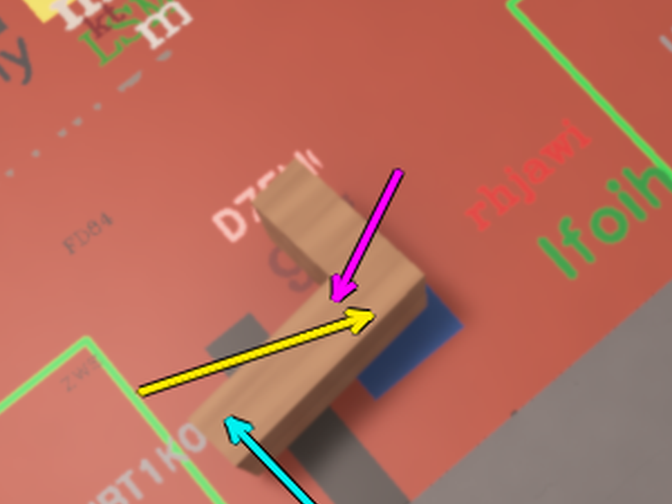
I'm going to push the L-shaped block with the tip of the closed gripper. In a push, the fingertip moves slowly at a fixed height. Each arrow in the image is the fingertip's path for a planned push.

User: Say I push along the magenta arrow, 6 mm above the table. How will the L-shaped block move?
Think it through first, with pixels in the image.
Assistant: The push goes from (398, 172) to (336, 297).
In the image, it goes mostly down.
The center of mass is at (317, 320). Projected to the push's height, it's at (321, 329).
The push's line passes through the center of mass.
Pushing down, through the center of mass, slides it with almost no turn.
Answer: It slides along with almost no turn.
